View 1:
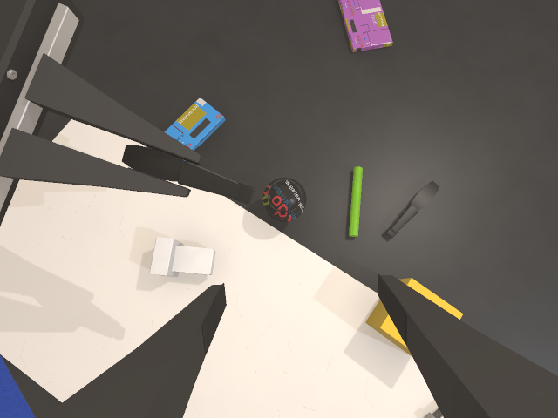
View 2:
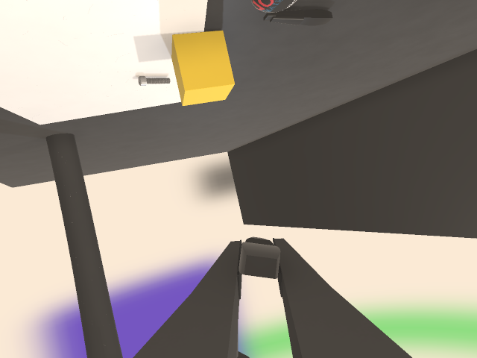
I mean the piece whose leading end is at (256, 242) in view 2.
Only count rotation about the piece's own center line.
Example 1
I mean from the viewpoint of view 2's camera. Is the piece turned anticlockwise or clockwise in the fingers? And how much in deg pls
clockwise, 11°
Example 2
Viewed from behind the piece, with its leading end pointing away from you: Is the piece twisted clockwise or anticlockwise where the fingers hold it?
clockwise
